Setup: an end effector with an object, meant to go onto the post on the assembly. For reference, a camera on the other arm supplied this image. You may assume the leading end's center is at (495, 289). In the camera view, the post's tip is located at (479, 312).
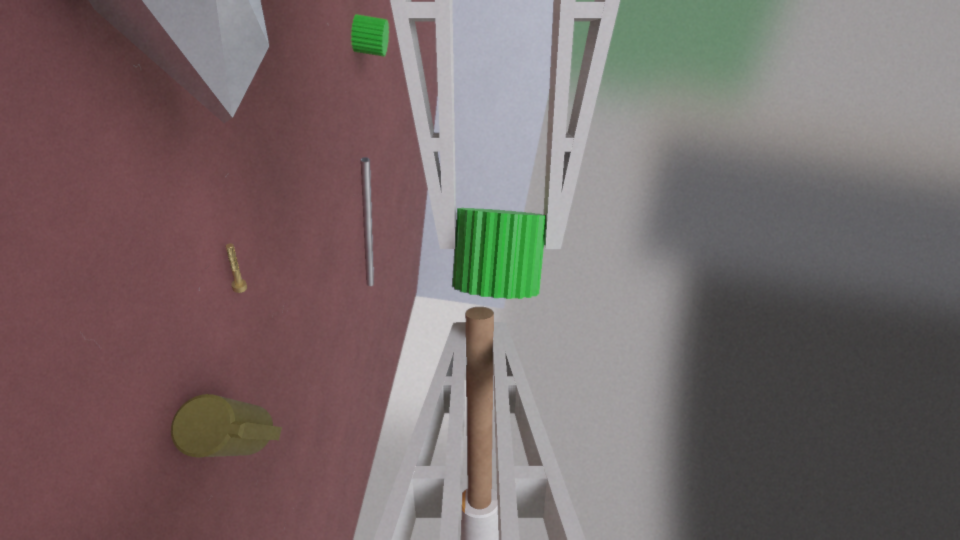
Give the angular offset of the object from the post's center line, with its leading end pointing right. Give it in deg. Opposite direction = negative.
-4
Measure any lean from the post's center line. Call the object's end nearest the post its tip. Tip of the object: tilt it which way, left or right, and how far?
4° to the right
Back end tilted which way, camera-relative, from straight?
Away from the camera.
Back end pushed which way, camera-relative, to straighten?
Toward the camera.
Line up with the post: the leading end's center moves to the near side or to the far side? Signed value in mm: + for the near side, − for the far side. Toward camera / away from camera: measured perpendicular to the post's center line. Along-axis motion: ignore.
0
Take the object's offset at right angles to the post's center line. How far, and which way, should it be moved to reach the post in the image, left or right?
4 mm left
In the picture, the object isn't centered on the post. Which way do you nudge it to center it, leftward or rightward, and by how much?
Leftward, 4 mm
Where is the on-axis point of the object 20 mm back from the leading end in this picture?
(501, 215)
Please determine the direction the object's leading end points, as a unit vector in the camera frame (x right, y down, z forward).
[-0.08, 0.98, 0.17]
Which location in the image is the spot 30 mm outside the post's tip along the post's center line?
(479, 207)
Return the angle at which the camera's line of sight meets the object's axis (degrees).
79°
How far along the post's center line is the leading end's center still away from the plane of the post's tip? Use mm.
7 mm
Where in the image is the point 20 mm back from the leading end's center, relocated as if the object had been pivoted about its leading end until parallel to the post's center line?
(496, 218)
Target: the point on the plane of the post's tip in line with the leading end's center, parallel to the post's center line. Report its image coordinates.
(495, 313)
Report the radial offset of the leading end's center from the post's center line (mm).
4 mm
